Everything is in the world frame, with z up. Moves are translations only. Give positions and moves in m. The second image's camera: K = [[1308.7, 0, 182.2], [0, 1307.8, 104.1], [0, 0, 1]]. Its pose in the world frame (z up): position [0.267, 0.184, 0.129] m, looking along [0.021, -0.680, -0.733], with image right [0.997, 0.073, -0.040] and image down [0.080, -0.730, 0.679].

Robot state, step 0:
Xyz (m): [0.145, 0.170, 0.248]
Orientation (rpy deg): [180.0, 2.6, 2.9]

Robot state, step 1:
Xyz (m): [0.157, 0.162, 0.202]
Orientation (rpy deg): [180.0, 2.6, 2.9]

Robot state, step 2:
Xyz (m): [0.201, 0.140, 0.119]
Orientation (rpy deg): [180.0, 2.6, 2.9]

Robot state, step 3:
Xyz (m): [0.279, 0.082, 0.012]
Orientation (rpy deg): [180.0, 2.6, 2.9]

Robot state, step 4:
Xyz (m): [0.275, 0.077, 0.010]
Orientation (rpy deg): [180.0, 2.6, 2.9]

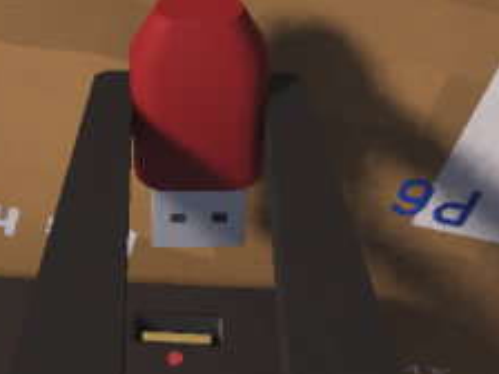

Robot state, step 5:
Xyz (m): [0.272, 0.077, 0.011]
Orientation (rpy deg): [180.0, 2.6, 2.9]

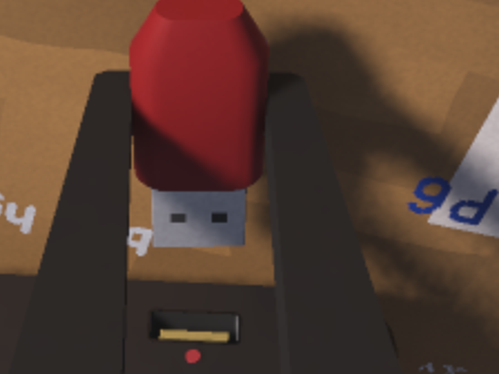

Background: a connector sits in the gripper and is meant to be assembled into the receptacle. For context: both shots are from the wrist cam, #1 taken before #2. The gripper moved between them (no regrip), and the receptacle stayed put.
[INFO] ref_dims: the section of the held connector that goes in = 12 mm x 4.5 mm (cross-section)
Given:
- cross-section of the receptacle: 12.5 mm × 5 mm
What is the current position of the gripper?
[0.272, 0.077, 0.011]
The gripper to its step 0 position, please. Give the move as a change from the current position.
[-0.127, 0.093, 0.237]
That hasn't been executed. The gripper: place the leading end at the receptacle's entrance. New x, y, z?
[0.273, 0.058, 0.011]
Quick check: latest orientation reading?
[180.0, 2.6, 2.9]
